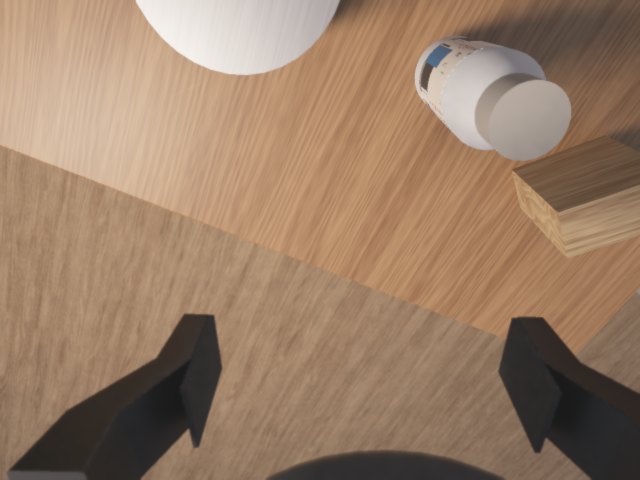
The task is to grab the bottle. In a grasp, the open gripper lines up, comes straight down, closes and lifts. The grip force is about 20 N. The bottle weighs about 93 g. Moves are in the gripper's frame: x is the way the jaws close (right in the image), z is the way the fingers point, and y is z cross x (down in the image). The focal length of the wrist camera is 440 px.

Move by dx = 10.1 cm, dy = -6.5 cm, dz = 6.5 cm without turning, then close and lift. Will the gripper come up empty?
Yes.

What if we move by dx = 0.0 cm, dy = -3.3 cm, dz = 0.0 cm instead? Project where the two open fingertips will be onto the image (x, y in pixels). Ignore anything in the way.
[205, 255] and [526, 257]

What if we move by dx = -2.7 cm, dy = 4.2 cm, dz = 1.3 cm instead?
[171, 400] and [402, 403]
